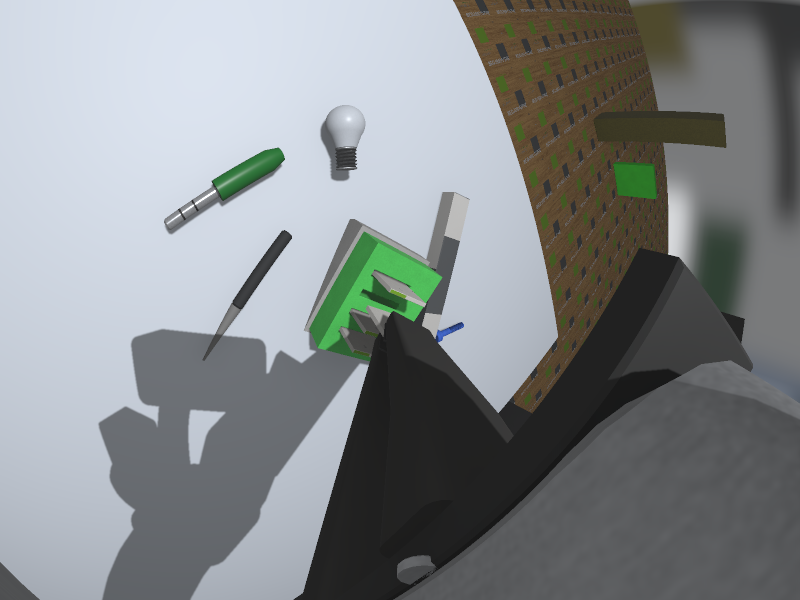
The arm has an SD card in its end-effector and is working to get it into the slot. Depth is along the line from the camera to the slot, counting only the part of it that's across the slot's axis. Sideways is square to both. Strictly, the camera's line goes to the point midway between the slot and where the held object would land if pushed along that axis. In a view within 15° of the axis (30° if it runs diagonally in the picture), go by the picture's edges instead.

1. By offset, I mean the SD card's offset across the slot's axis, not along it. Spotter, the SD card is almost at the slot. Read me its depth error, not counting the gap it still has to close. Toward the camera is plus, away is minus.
+6.3 mm

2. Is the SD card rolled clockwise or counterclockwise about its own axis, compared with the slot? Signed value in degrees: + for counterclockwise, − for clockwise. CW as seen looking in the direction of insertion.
2

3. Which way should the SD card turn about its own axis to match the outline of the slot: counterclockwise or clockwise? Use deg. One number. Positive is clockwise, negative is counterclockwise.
2
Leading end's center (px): (386, 313)
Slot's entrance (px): (380, 300)
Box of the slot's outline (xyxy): [359, 289, 399, 310]
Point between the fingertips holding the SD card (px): (402, 336)
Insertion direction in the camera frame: [-0.45, -0.47, 0.76]
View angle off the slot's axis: 38°
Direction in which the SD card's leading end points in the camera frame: [-0.41, -0.52, 0.75]
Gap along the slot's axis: 18.9 mm
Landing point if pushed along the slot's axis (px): (371, 295)
